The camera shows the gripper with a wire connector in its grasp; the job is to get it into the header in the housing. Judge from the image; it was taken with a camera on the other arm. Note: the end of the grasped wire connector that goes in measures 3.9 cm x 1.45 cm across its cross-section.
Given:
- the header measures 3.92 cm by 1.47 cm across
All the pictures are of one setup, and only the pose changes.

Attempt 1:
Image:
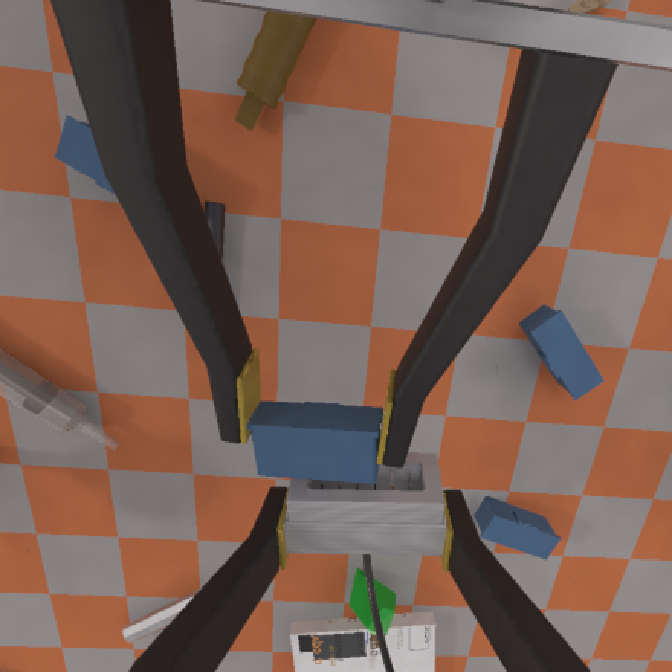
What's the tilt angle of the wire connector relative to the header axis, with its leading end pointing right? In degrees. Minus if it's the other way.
1
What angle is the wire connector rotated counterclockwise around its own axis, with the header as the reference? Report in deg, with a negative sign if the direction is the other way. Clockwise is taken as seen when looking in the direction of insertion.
-7
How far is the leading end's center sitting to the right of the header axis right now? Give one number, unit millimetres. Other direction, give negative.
-15

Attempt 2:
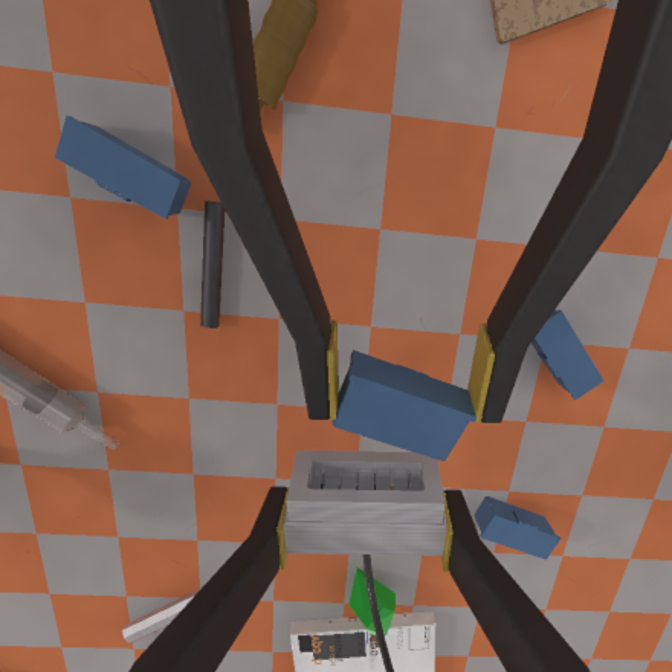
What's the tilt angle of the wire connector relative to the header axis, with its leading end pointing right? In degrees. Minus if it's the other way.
-20
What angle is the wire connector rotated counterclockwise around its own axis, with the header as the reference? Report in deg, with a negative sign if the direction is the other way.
0
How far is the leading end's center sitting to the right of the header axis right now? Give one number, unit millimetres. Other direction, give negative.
7

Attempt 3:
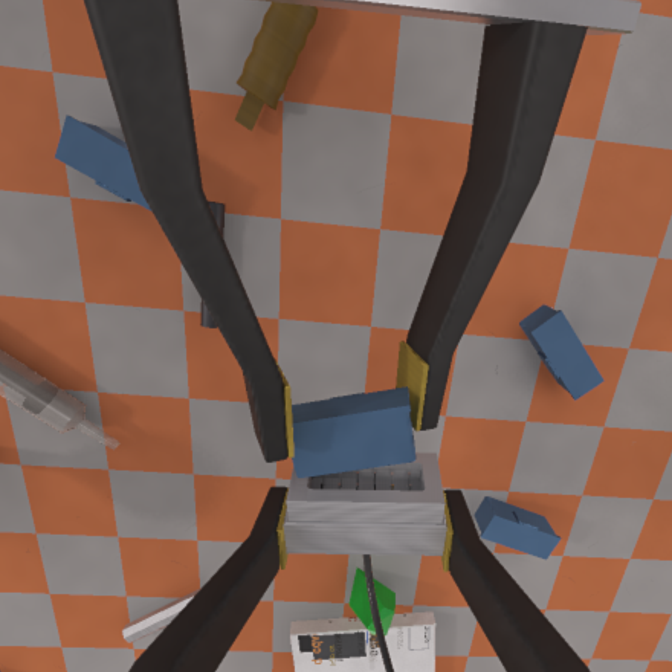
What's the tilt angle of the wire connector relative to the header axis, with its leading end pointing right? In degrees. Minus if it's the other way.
12
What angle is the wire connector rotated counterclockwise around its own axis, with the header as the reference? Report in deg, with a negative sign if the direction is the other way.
-1
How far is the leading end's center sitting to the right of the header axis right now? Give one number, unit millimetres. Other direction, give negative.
-3

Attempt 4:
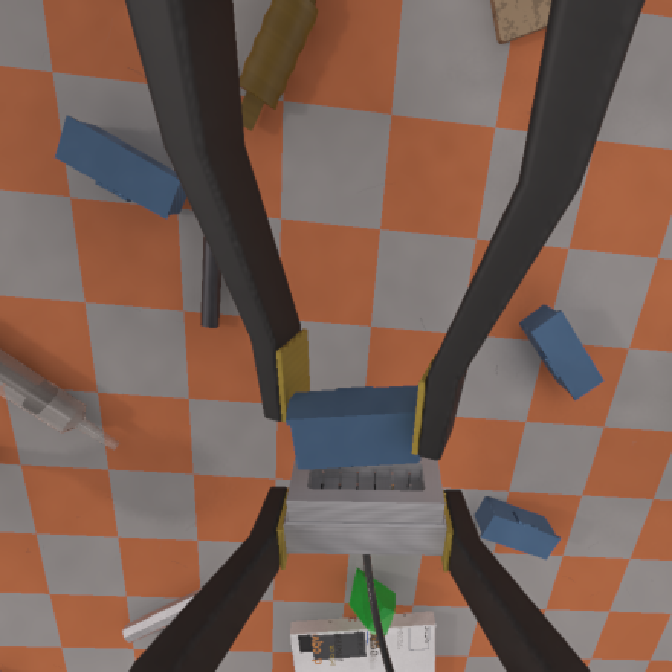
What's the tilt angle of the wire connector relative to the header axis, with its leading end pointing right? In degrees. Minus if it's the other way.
3
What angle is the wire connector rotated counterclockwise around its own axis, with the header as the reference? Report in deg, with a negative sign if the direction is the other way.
3
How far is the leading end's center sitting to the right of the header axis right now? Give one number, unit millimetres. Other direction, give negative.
-3

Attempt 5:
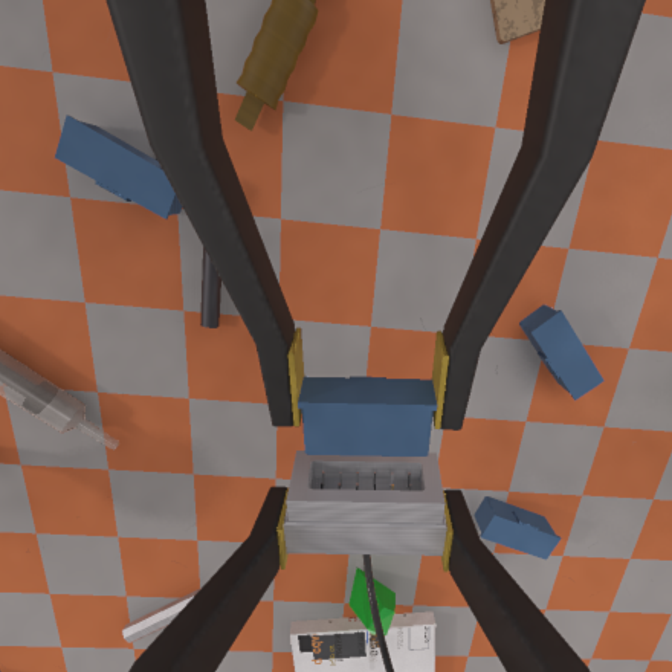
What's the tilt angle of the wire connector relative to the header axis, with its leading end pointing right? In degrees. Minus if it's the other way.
0
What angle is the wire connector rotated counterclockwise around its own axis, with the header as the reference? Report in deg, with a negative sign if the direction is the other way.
0
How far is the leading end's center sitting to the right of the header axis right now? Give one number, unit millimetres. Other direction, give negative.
0

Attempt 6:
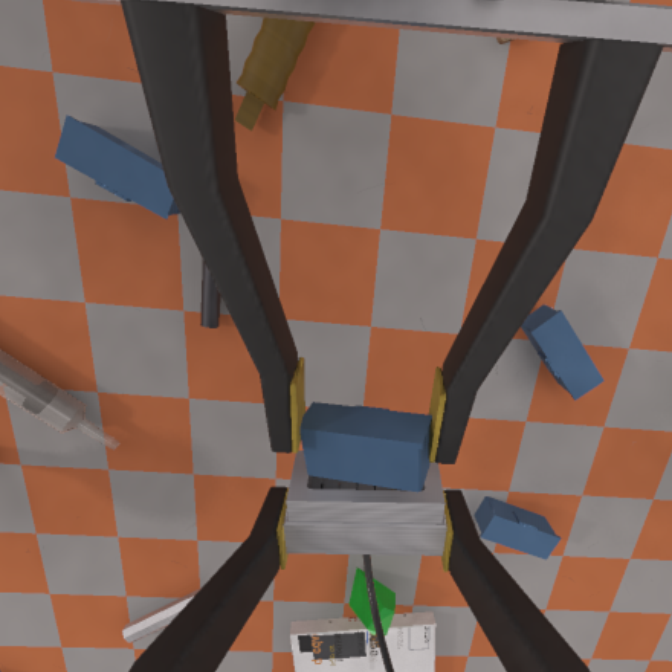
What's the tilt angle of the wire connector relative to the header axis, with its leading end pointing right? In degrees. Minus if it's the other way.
5
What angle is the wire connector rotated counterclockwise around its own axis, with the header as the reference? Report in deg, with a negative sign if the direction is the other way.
-17
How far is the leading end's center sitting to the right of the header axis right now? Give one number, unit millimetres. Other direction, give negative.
1
